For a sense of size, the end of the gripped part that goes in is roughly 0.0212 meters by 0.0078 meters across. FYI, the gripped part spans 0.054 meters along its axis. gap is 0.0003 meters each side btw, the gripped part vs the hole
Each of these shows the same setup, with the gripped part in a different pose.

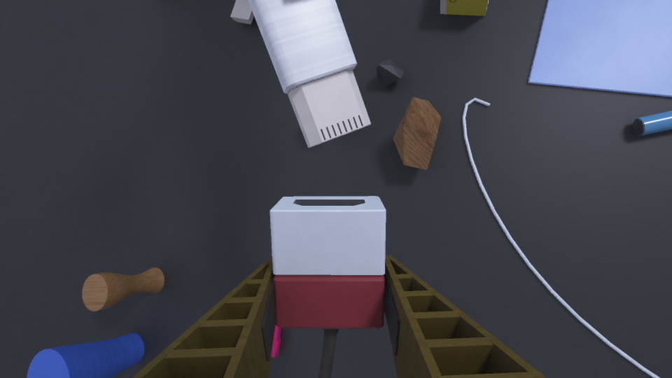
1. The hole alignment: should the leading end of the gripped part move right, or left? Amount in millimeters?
Left, 4.0 mm

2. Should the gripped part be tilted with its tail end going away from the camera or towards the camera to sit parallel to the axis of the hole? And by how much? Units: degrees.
Towards, 1 degree

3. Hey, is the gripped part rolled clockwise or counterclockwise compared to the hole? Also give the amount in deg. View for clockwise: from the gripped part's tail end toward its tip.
Counterclockwise, 18 degrees

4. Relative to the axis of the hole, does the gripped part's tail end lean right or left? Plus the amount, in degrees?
Left, 20 degrees

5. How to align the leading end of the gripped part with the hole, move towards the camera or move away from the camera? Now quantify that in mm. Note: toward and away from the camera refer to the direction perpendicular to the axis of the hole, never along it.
Towards, 8.0 mm
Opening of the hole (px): x=329, y=202

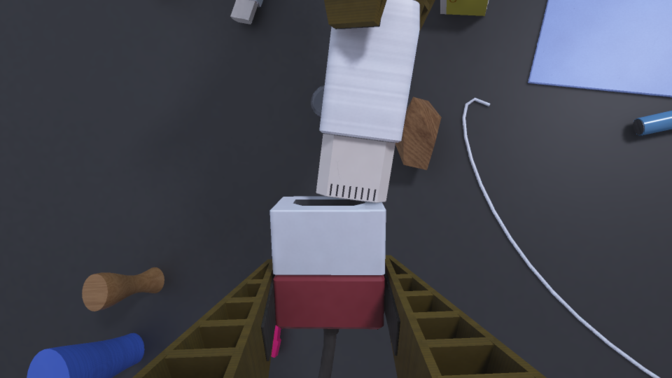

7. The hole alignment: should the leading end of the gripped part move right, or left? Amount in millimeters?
Left, 6.6 mm

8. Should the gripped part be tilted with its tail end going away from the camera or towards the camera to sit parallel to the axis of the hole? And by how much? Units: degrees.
0 degrees

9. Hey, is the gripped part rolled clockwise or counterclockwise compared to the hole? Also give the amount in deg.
Counterclockwise, 2 degrees

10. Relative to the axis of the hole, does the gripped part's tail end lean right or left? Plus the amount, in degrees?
Right, 8 degrees

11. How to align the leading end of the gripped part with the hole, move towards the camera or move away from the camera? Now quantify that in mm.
0.0 mm
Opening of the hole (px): x=329, y=202
